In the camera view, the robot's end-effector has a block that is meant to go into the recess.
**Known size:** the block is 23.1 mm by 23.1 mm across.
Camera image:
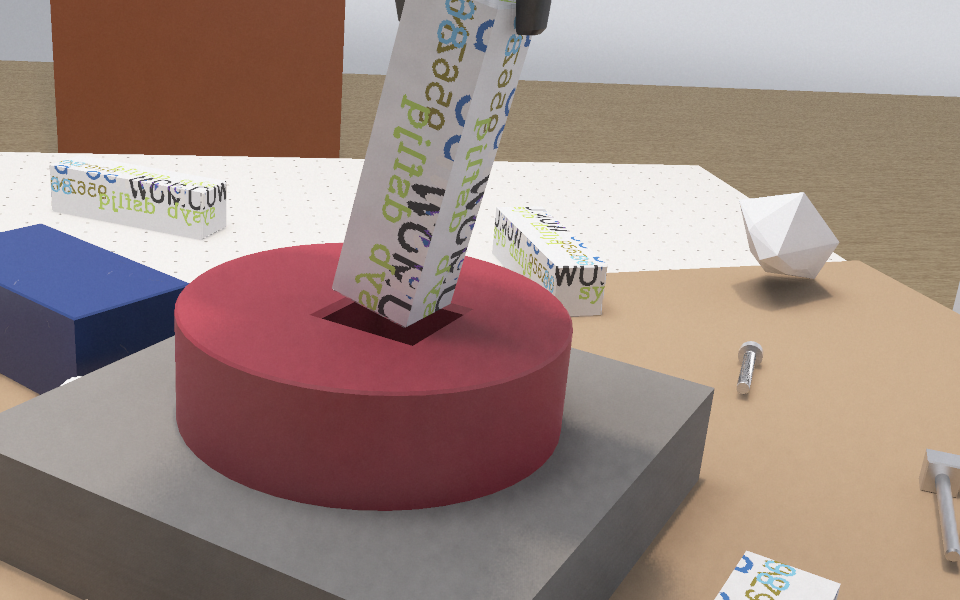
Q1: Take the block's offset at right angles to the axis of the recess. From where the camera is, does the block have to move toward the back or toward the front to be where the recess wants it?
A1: back
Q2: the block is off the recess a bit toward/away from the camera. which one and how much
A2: toward, 1.1 mm
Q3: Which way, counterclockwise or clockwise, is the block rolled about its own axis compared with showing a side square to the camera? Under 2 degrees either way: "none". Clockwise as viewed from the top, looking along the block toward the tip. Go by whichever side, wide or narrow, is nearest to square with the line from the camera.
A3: Clockwise
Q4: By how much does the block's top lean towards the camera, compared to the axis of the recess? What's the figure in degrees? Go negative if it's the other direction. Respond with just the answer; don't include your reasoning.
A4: 4
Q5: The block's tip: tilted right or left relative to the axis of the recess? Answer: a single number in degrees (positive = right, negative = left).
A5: -11
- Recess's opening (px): (393, 311)
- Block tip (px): (391, 298)
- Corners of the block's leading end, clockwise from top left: (335, 291), (380, 272), (445, 305), (404, 327)
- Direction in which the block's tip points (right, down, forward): [-0.28, 0.87, 0.41]
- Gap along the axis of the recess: 4.1 mm
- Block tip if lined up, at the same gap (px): (393, 297)
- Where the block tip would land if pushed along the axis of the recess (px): (390, 313)
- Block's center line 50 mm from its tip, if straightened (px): (402, 110)
